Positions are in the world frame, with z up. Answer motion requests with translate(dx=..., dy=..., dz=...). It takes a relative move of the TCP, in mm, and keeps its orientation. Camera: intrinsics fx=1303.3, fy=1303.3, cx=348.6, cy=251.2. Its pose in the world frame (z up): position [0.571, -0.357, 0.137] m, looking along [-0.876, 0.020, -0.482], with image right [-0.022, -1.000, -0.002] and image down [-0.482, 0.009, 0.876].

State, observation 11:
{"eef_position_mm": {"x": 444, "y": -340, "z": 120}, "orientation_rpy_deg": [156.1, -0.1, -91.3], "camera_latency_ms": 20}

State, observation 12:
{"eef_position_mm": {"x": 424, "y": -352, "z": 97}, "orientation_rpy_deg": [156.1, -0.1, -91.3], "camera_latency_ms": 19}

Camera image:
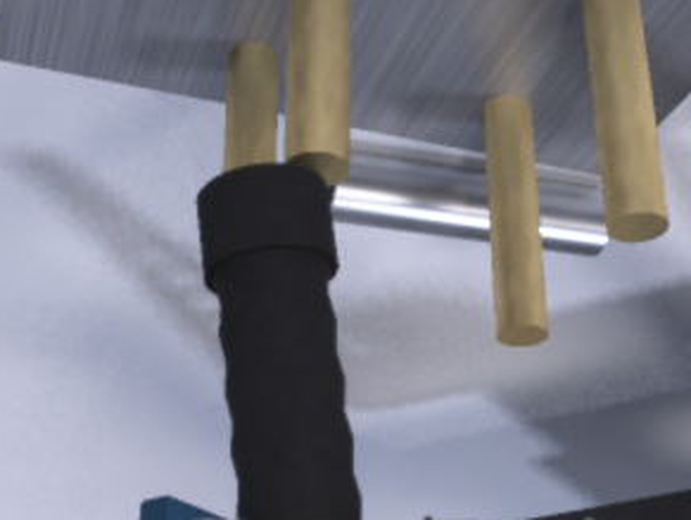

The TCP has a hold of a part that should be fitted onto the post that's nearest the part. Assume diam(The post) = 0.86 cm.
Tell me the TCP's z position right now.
97
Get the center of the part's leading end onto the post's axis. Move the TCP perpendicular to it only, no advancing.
translate(dx=0, dy=-7, dz=0)
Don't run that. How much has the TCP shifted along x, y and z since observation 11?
{"x": -20, "y": -12, "z": -23}
